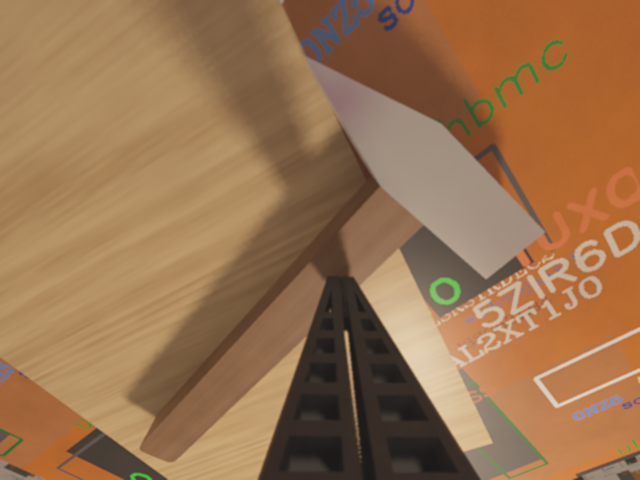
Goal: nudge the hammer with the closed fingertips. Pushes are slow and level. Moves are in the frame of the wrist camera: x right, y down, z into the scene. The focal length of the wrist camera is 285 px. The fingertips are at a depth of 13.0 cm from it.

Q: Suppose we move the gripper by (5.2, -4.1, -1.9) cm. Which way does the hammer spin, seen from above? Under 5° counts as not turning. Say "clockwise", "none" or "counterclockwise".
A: counterclockwise

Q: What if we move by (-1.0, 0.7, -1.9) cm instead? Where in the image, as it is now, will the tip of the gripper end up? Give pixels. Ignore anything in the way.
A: (318, 308)

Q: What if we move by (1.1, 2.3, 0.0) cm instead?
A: (364, 333)

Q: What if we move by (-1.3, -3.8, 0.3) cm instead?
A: (311, 199)
